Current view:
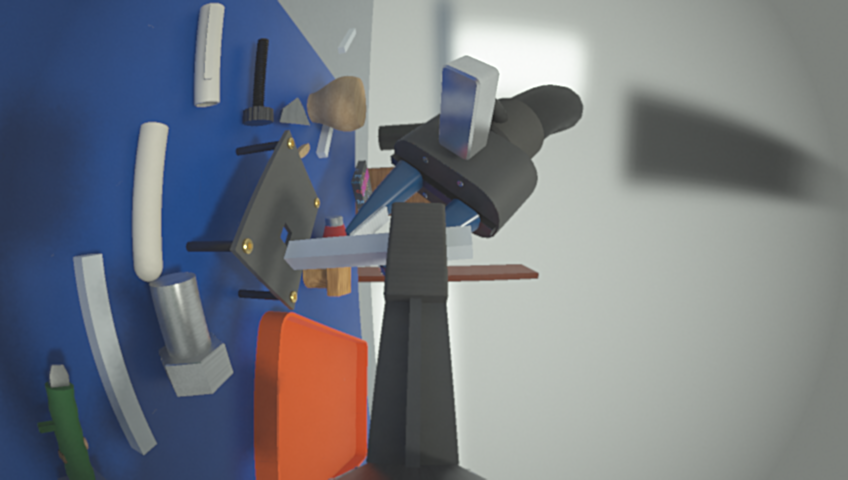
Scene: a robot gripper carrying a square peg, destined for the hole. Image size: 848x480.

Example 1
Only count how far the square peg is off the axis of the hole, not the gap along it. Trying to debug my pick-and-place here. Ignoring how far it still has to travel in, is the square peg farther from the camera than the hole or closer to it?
Closer
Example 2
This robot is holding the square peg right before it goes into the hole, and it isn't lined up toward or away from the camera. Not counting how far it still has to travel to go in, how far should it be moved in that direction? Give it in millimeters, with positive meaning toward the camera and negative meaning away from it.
-29 mm
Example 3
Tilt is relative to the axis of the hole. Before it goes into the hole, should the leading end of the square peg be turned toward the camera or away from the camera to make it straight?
toward
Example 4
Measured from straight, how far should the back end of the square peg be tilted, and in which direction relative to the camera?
5°, away from the camera
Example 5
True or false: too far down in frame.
True
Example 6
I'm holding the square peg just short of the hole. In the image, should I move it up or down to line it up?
up
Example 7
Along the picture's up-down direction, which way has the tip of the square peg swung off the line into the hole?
Downward
